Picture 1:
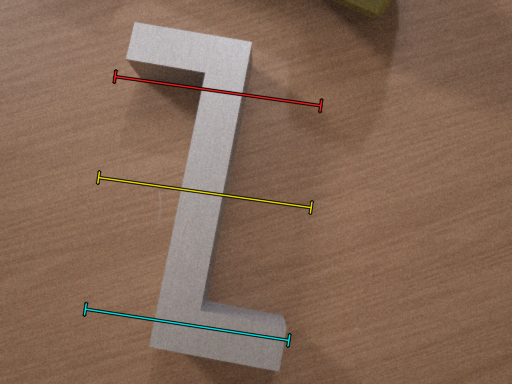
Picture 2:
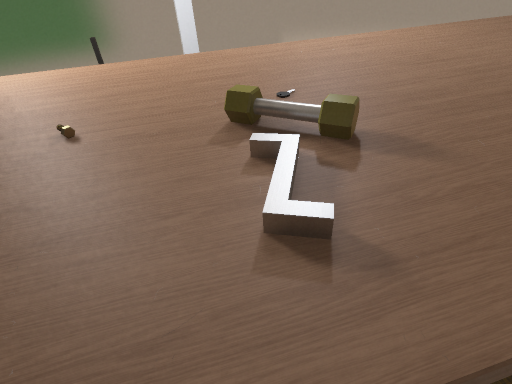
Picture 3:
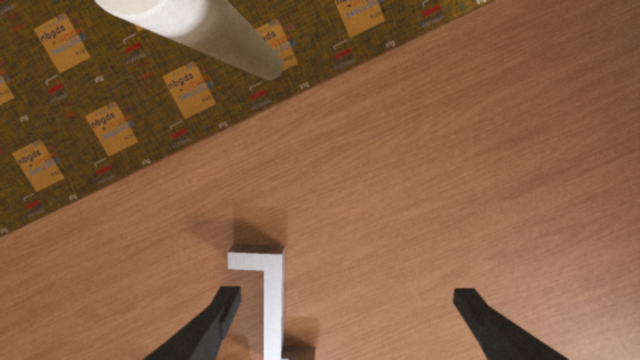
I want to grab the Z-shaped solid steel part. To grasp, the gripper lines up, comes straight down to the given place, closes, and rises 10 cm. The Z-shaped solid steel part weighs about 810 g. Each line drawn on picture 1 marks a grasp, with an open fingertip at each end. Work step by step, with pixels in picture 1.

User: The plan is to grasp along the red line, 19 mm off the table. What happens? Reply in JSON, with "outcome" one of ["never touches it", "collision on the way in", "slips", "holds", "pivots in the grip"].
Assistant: Open fingertips: [115, 76] and [320, 105]
Way in: clear.
The fingers overlap it by 5 mm from their tips.
Width at the pads: 18 mm
Once gripped, the pads press on it head-on.
Weight: about 810 g
Center of mass: [206, 190], 48 mm horizontally from the middle of where it's gripped
That's more twist than the pads can resist.
Answer: {"outcome": "pivots in the grip"}
